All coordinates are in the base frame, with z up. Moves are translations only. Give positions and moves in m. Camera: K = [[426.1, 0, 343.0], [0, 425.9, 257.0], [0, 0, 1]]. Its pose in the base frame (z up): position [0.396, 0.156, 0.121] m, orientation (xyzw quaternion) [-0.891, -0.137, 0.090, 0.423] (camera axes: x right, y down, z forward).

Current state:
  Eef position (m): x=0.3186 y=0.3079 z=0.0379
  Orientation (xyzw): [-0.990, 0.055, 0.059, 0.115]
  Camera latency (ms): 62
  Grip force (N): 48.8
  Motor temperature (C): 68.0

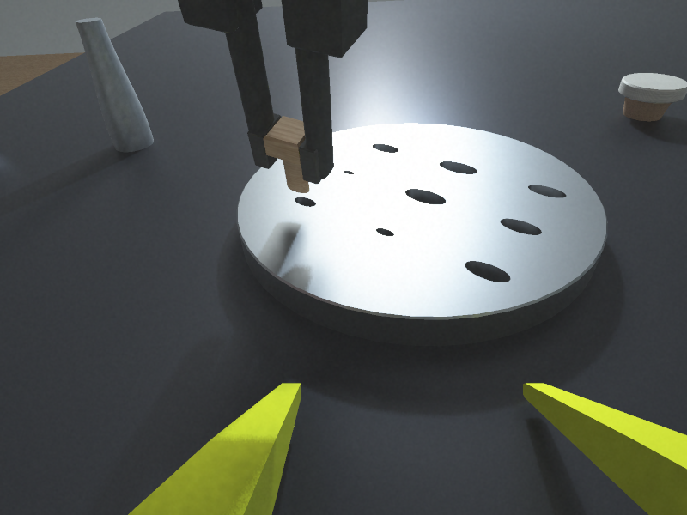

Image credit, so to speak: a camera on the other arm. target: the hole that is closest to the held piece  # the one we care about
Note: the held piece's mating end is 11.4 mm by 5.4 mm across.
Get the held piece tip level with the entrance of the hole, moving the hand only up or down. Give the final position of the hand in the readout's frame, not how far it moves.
x=0.3186 y=0.3079 z=0.0287
